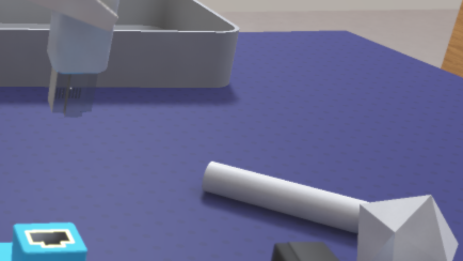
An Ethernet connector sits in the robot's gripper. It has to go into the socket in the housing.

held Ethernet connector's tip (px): (69, 106)
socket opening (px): (49, 236)
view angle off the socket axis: 63°
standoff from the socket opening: 40.9 mm
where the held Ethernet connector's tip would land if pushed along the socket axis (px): (57, 231)
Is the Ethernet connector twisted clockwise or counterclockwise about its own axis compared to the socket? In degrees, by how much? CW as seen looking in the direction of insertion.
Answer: 0°
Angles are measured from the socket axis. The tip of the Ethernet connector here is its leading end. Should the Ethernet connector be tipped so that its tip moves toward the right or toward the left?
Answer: Its tip should move toward the right.
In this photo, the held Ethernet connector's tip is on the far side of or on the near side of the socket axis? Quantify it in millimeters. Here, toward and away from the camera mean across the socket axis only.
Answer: far side, 4.0 mm
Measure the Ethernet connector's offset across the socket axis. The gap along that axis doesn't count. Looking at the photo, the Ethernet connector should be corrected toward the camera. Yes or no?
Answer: Yes
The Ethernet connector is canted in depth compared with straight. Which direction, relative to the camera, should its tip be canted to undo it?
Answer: Toward the camera
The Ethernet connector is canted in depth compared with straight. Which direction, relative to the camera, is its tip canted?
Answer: Away from the camera
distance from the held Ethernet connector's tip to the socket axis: 4.6 mm
